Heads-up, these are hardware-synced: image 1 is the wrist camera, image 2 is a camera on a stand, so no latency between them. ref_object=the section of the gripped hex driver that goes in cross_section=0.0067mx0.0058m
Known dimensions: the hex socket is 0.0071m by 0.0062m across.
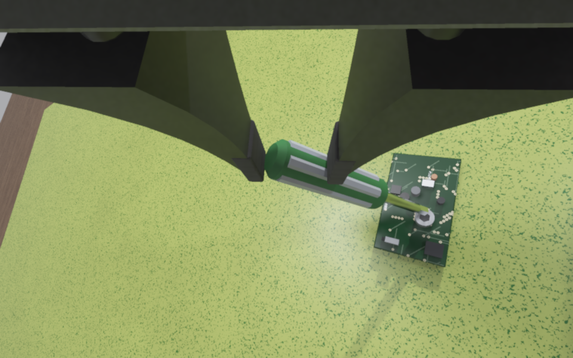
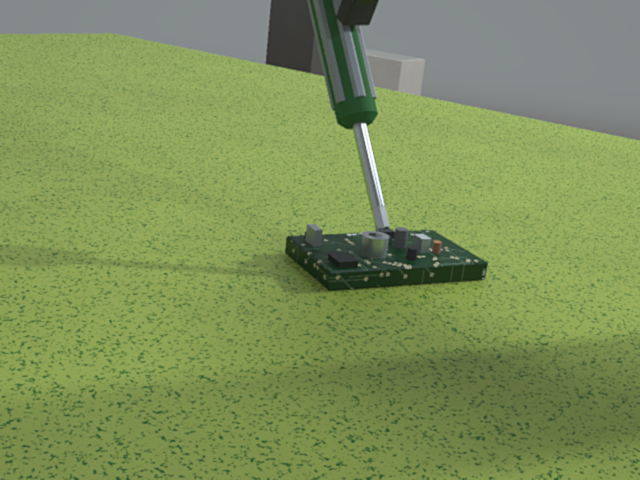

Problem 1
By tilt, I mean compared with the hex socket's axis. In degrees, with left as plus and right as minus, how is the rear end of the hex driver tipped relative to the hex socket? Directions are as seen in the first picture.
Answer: +32°
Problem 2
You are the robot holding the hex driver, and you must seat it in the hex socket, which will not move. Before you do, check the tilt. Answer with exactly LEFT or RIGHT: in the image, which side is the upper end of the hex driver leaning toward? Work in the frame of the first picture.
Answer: LEFT
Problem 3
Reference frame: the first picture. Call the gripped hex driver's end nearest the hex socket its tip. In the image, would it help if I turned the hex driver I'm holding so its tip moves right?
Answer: No
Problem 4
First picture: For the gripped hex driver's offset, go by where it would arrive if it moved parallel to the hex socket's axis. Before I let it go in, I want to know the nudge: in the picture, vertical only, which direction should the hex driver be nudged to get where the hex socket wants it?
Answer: Down
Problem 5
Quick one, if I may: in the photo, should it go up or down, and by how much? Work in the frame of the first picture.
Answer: Down, 4 mm
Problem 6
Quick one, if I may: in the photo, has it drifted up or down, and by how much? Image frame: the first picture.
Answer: Up, 4 mm
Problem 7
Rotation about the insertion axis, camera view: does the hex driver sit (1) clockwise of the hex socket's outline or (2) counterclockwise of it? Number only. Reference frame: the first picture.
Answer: 2
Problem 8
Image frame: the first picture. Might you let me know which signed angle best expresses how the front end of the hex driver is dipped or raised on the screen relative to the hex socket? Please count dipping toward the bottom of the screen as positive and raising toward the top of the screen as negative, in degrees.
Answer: +5°
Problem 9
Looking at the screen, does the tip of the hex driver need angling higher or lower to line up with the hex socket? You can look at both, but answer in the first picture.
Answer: Higher
